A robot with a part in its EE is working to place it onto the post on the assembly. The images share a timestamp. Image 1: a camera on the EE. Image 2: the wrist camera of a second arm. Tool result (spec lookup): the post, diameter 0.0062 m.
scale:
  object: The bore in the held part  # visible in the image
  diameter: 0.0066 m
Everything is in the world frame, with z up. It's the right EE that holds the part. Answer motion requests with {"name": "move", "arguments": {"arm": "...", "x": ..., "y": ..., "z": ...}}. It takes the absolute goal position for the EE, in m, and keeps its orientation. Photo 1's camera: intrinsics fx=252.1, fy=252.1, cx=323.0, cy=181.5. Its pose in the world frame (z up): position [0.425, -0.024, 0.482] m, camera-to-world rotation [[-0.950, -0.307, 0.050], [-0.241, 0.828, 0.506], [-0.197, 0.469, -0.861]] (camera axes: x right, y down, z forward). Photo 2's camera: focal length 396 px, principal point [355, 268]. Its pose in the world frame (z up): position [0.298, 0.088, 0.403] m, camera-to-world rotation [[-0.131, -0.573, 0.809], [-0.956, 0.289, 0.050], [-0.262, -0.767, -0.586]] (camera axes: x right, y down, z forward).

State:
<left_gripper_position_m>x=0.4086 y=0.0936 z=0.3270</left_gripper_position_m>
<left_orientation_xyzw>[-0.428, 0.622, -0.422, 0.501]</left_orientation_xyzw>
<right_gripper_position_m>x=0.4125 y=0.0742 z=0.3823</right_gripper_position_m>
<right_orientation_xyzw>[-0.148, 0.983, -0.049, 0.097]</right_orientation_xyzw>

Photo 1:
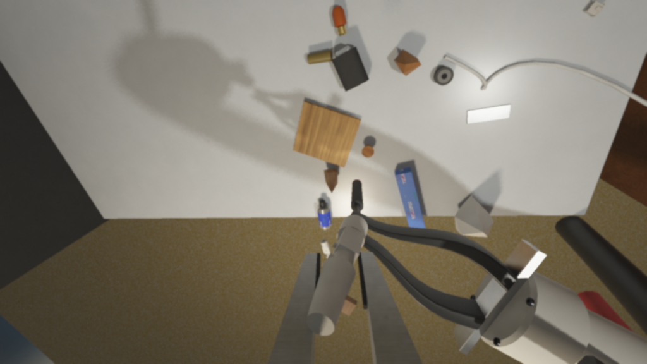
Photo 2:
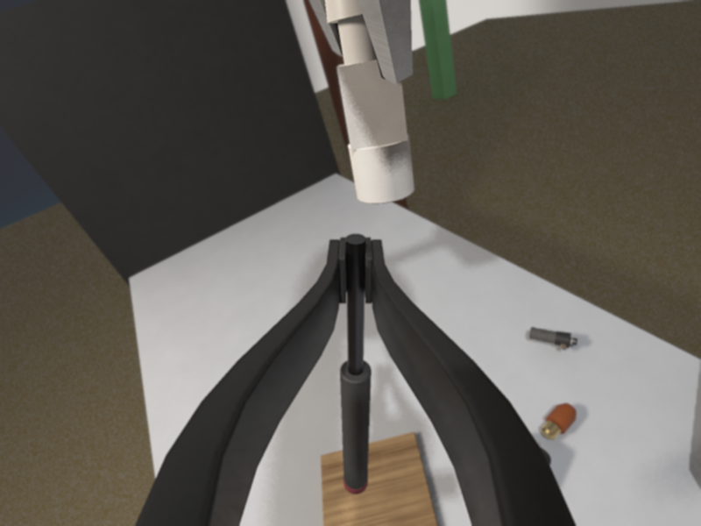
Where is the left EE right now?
x=0.4086 y=0.0936 z=0.3270

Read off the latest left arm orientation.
[-0.428, 0.622, -0.422, 0.501]

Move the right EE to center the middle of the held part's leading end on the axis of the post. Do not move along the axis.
{"name": "move", "arguments": {"arm": "right", "x": 0.4075, "y": 0.0836, "z": 0.3849}}
